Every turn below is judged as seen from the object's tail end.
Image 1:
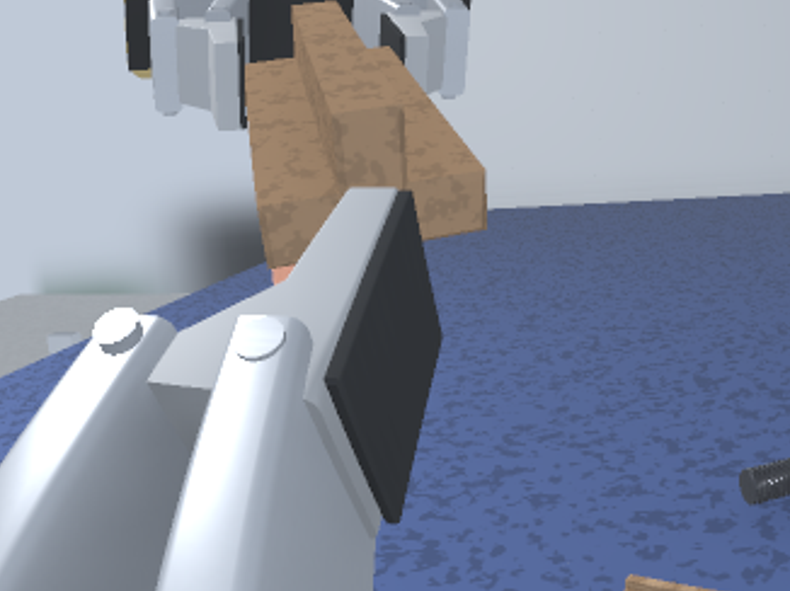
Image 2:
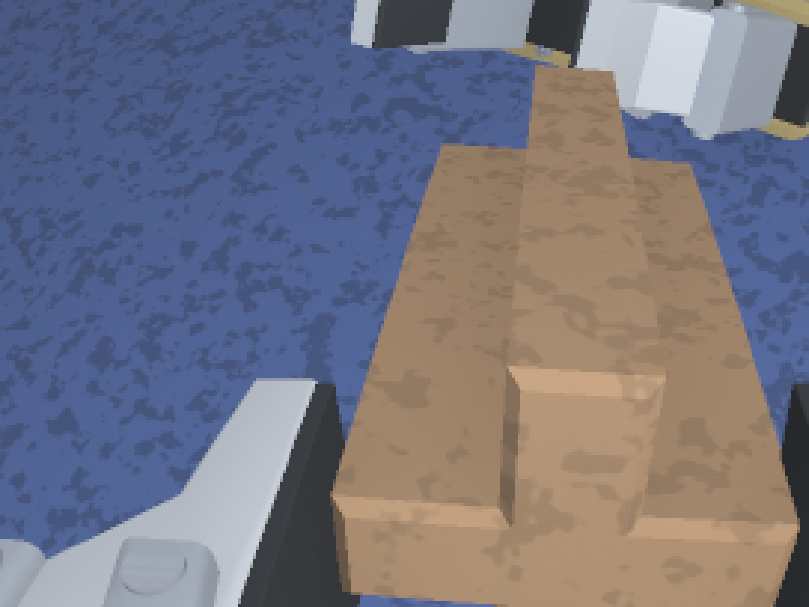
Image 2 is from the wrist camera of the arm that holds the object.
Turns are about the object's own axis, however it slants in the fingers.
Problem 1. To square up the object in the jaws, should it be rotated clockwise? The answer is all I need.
No
